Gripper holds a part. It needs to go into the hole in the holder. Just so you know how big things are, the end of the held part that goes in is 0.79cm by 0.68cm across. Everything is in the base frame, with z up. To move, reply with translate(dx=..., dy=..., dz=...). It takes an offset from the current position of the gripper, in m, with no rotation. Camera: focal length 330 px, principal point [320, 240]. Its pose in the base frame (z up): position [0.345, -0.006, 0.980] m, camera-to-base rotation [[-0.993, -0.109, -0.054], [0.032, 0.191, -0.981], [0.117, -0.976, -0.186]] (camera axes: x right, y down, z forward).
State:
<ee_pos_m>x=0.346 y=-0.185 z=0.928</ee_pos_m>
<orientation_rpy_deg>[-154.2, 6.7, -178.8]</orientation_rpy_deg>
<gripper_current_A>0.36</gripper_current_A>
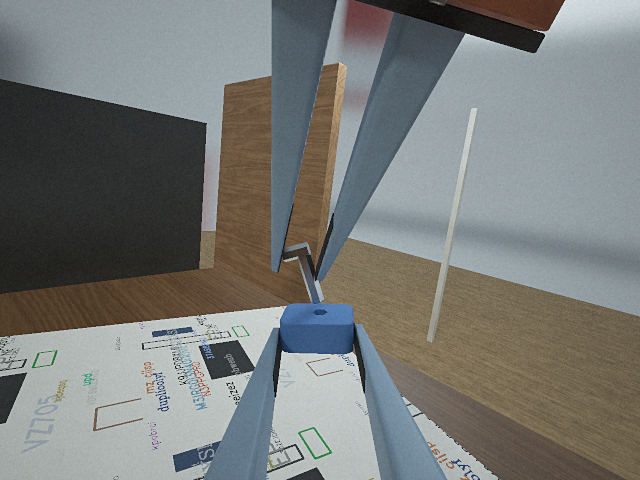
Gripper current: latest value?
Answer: 0.36 A
